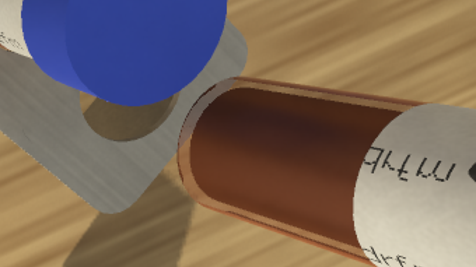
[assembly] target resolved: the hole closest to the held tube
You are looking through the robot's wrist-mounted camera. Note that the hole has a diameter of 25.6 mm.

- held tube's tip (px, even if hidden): [228, 143]
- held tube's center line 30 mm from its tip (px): [408, 187]
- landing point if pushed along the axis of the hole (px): [116, 100]
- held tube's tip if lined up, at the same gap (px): [247, 126]
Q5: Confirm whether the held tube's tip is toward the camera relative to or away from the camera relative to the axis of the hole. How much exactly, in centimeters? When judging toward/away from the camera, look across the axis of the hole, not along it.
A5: toward, 0.2 cm
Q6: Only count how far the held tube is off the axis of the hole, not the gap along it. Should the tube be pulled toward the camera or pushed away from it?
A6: pushed
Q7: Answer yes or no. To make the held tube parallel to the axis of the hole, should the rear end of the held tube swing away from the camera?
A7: no
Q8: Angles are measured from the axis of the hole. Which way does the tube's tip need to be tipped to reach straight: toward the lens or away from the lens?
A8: Away from the lens, by 3°.
